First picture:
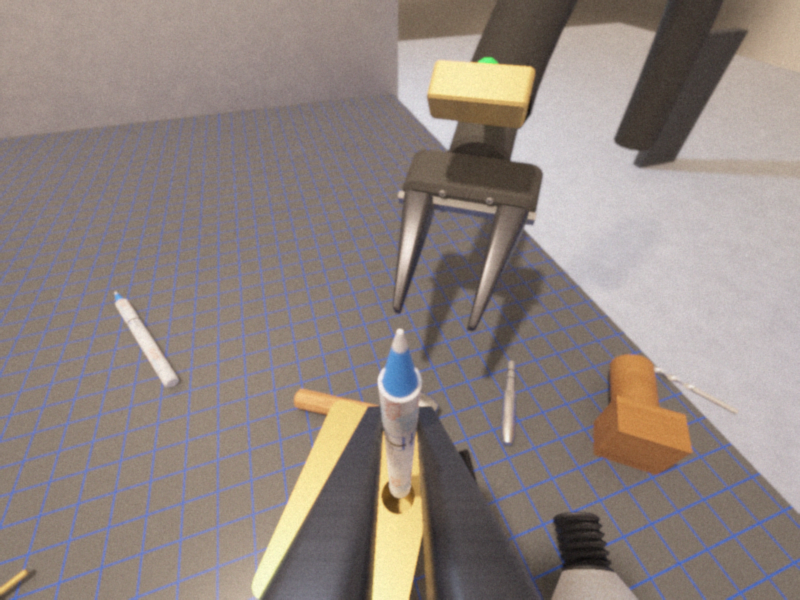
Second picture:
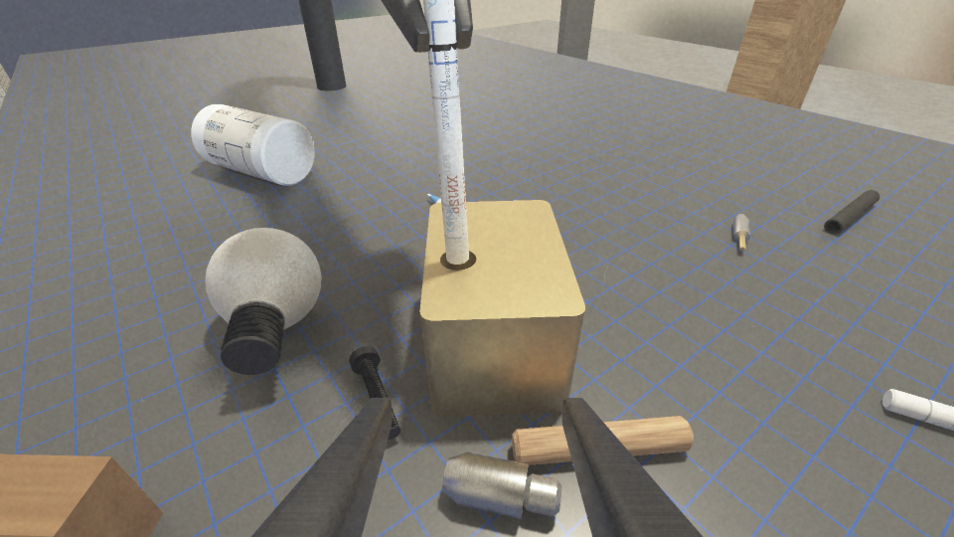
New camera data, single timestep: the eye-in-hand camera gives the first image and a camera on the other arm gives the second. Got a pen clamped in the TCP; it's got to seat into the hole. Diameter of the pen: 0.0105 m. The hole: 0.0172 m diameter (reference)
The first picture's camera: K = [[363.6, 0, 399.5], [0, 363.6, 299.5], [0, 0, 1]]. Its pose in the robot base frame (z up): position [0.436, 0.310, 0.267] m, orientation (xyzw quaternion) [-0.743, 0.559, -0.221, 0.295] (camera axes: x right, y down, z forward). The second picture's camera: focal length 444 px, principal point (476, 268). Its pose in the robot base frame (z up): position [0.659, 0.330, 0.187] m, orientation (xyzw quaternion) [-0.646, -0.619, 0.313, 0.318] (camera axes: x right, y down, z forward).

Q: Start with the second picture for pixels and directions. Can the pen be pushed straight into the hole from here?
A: Not yet. Swing the pen's upper end 5° toward the camera, pivoting on its lower end. Move the pen 3.5 mm away from the camera. Then guide it straight in.
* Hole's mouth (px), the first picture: (397, 495)
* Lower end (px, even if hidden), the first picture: (400, 486)
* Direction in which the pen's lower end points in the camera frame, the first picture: [0.00, 0.61, 0.79]
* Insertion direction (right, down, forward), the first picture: [0.00, 0.68, 0.73]
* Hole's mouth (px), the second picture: (458, 259)
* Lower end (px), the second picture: (457, 259)
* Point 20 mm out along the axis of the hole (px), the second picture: (456, 222)
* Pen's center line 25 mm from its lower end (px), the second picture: (454, 210)
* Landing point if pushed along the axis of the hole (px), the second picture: (458, 263)
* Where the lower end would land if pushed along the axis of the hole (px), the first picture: (400, 488)
